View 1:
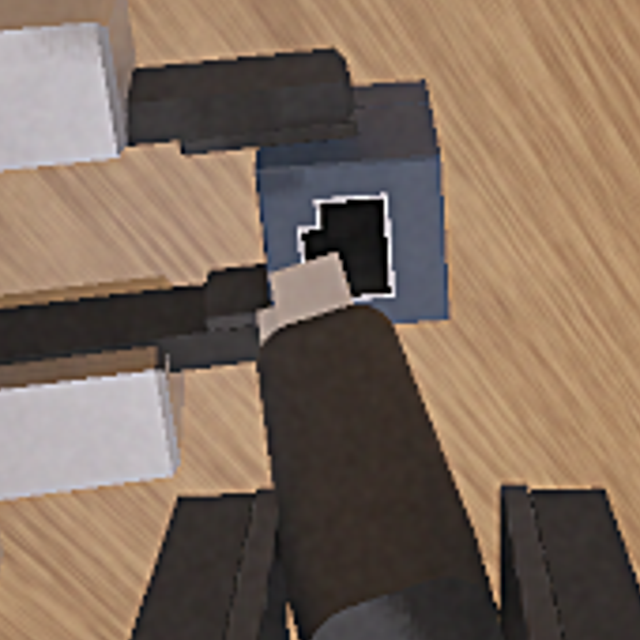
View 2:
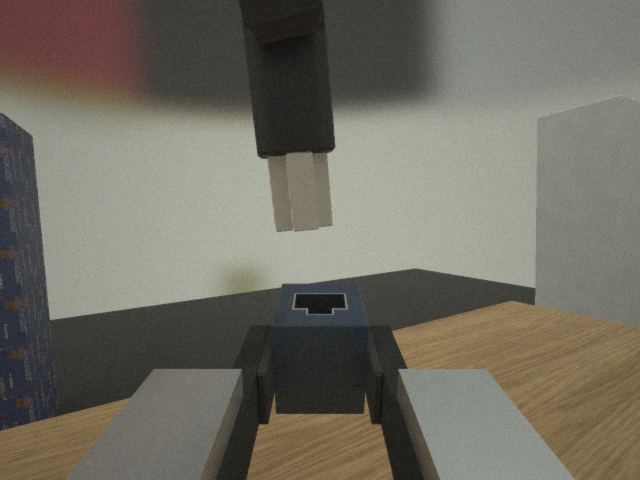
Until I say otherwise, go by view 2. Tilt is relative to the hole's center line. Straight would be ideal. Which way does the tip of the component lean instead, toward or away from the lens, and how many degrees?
Toward the lens, 8°

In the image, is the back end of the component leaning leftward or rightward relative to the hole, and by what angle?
Leftward, 5°

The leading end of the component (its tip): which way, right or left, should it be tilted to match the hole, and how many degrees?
Left, 5°

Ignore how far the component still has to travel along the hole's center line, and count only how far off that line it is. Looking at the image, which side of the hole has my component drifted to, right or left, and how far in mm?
Left, 3.7 mm

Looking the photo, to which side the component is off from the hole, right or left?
Left

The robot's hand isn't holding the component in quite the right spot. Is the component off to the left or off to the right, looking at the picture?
It's off to the left.

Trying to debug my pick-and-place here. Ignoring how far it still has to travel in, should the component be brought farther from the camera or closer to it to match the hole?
Farther

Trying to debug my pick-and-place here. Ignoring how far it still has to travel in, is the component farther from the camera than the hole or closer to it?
Closer

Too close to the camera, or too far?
Too close.
